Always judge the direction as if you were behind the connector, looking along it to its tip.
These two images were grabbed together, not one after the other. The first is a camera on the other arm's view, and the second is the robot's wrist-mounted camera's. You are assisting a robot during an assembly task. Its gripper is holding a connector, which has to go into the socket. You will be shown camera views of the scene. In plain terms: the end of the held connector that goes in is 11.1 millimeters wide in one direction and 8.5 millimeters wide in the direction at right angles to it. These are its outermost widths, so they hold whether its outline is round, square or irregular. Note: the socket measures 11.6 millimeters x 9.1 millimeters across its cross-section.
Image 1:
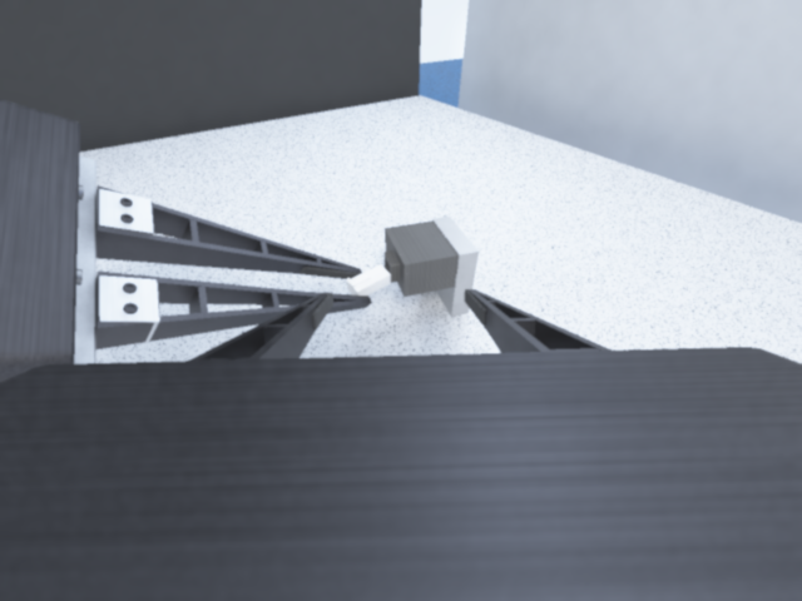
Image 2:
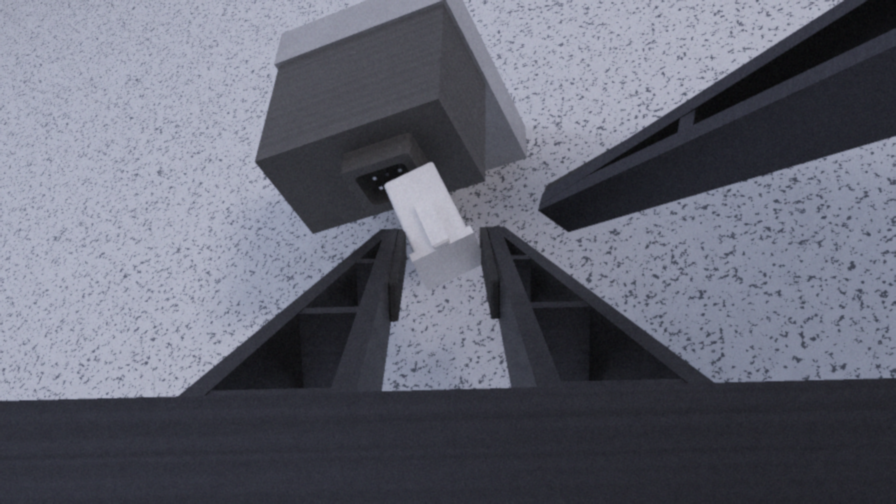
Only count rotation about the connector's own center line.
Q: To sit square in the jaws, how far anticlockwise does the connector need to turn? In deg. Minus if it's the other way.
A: -18
